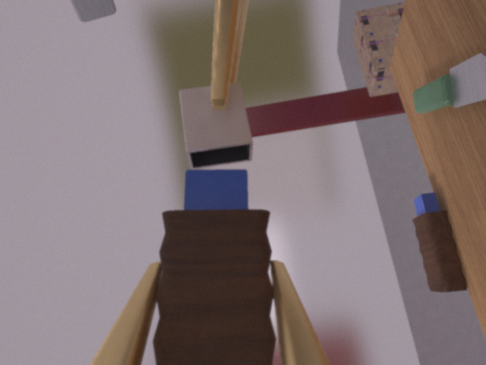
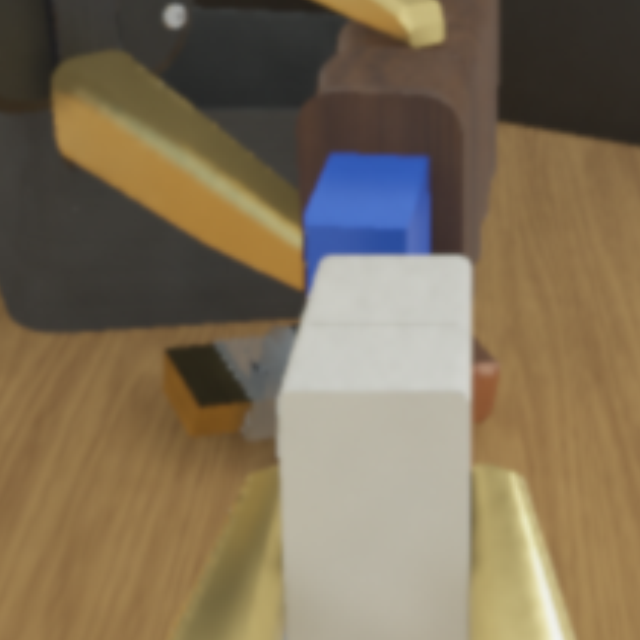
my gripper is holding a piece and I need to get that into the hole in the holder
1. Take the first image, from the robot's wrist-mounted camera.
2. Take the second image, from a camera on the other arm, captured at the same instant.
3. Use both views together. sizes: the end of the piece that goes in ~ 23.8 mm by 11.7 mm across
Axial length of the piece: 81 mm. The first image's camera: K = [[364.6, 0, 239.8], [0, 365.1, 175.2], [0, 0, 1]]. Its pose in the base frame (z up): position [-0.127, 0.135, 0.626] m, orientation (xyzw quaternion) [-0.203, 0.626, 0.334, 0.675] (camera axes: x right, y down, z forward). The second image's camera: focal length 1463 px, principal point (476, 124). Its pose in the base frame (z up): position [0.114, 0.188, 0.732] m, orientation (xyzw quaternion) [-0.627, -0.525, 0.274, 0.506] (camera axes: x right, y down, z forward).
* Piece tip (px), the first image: (217, 175)
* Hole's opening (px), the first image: (220, 156)
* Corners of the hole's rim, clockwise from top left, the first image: (189, 152), (250, 143), (249, 159), (193, 168)
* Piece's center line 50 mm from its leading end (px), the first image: (215, 308)
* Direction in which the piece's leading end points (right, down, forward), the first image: [-0.01, -0.92, 0.39]
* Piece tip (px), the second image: (358, 317)
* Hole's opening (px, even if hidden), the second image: (396, 381)
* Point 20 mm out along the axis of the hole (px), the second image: (405, 311)
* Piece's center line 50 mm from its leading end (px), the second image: (415, 137)
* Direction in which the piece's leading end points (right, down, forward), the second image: [-0.09, 0.39, -0.92]
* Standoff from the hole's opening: 11.1 mm
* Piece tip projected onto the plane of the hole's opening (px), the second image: (350, 357)
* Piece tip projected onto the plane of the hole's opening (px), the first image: (213, 151)
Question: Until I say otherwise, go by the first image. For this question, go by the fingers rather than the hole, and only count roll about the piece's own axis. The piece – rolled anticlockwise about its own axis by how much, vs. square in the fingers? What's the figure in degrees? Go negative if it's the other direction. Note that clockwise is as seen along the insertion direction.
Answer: 0
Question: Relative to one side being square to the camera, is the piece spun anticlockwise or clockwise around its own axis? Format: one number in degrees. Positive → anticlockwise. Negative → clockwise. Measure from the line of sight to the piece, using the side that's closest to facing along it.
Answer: +4
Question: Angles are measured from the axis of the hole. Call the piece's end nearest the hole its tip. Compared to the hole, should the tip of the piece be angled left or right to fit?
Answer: Left.
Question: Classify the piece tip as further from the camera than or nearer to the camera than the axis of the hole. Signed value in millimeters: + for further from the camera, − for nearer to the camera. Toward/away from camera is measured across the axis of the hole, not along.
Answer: -4.8
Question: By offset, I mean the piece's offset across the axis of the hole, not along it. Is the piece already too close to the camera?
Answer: Yes
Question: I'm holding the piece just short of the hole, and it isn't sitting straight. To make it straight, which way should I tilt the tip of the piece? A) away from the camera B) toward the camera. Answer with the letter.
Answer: A
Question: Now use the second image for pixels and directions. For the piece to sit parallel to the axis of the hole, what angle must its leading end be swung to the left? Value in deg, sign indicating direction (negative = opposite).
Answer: -3
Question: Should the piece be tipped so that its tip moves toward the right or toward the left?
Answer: Its tip should move toward the right.
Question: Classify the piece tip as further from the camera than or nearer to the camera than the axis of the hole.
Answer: Nearer
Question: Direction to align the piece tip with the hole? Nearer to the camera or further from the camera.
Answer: Further
